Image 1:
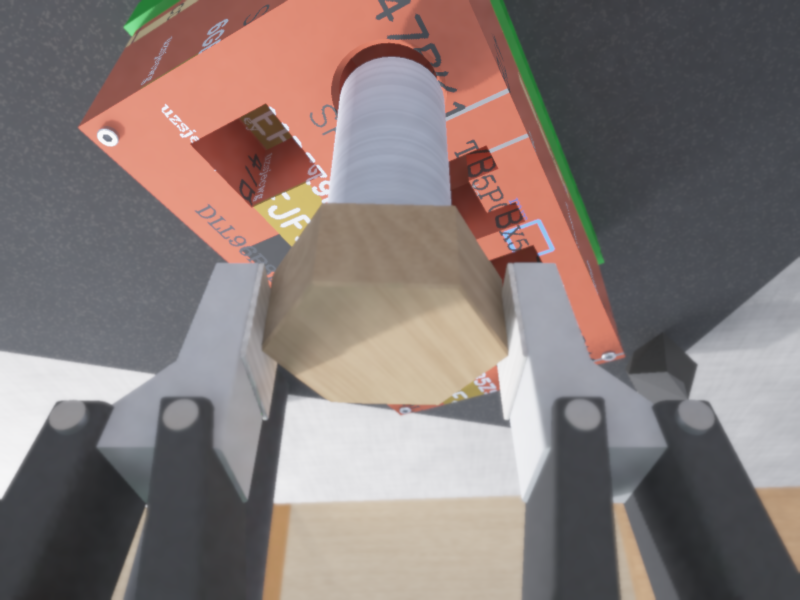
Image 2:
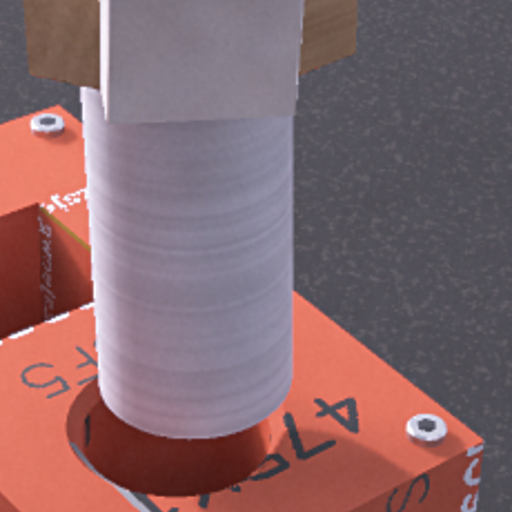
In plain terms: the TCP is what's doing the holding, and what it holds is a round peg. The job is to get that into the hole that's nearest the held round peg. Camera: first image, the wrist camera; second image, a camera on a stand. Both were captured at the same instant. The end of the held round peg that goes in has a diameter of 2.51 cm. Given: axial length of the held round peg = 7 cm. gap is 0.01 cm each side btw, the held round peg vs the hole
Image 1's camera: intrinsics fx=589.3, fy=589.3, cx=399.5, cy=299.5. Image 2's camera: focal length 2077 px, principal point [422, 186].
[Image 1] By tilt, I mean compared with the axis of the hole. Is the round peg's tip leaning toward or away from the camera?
It's leaning toward the camera.

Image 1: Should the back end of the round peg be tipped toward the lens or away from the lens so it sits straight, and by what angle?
Toward the lens, 2°

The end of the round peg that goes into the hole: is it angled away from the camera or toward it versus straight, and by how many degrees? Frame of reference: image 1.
Toward the camera, 2°

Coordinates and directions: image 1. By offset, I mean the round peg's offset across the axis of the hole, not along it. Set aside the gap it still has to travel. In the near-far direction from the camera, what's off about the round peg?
It's too near the camera.

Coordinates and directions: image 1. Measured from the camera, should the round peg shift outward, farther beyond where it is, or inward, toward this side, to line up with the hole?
Outward

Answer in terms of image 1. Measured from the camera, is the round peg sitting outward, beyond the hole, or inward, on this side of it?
Inward

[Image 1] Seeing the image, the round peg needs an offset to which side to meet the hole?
The left

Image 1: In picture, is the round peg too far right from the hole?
Yes

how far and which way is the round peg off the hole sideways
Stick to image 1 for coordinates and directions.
0.8 mm right
